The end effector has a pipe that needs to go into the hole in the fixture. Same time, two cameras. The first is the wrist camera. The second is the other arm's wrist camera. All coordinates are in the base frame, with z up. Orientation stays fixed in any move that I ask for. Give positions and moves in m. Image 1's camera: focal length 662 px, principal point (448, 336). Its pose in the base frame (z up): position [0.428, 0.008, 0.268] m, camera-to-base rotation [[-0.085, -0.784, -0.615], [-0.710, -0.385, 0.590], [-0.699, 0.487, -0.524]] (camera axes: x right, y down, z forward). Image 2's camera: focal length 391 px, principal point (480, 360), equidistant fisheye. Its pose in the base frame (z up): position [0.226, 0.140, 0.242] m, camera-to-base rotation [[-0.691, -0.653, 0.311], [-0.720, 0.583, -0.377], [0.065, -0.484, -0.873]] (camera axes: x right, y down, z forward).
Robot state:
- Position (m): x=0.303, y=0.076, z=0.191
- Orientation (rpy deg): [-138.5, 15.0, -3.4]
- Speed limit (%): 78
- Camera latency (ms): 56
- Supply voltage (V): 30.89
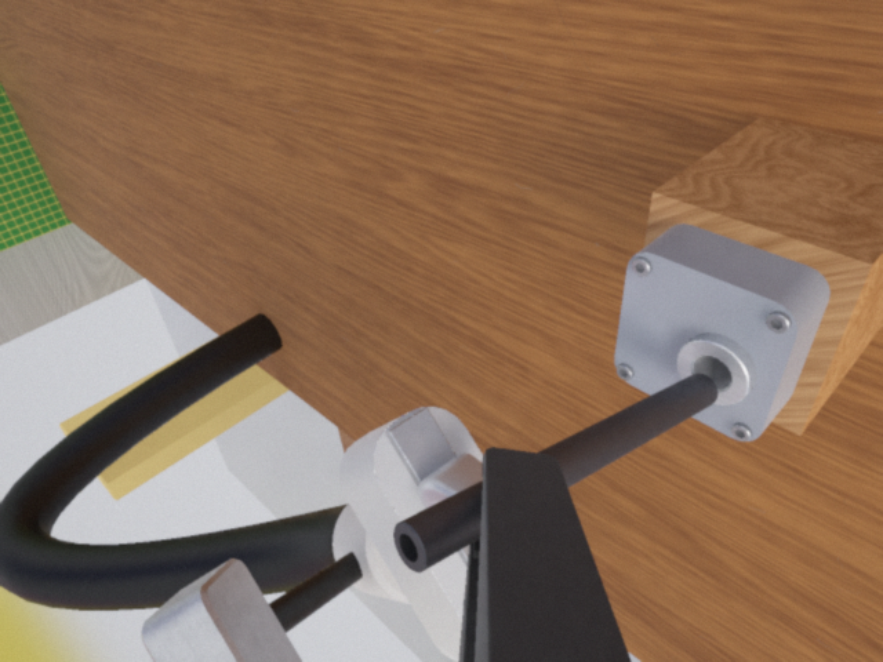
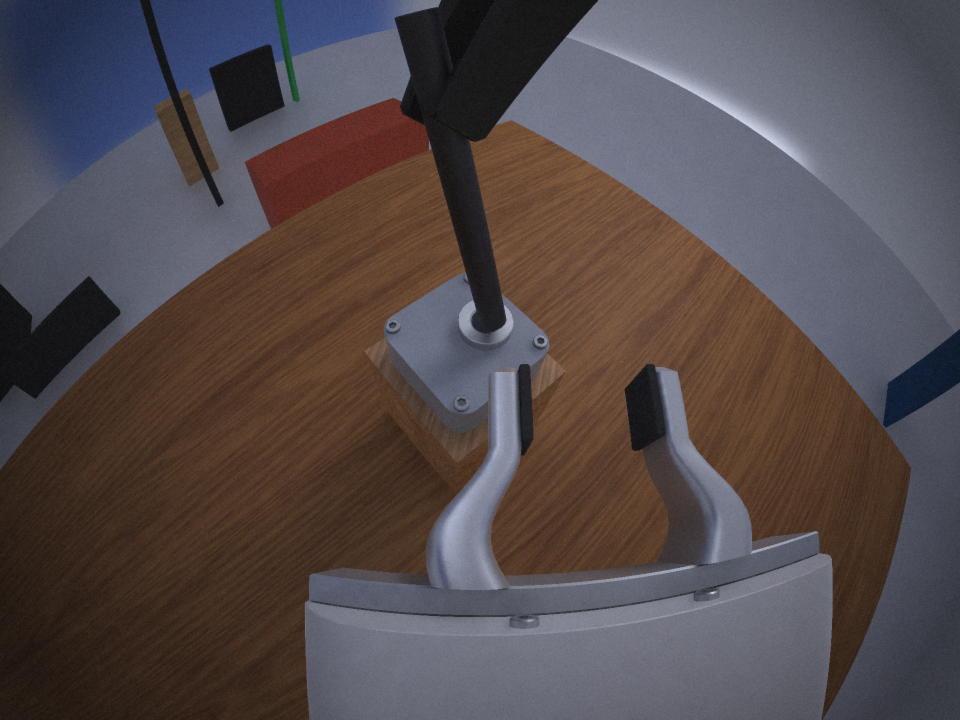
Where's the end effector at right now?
x=0.303, y=0.076, z=0.191
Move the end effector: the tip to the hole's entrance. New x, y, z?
x=0.307, y=0.076, z=0.187
